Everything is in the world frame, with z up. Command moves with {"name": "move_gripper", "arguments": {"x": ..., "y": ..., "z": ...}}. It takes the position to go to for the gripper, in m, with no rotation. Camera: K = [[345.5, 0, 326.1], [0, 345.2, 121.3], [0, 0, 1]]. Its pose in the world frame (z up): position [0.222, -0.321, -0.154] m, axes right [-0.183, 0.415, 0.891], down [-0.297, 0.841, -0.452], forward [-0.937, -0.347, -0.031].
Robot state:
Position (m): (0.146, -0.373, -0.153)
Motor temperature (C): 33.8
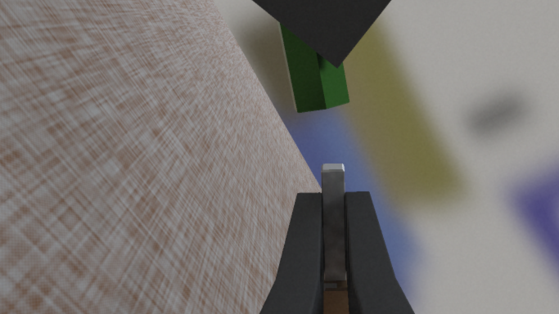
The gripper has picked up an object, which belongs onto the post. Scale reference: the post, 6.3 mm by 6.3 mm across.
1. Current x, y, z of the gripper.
(0.146, -0.373, -0.153)
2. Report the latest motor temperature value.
33.8 C
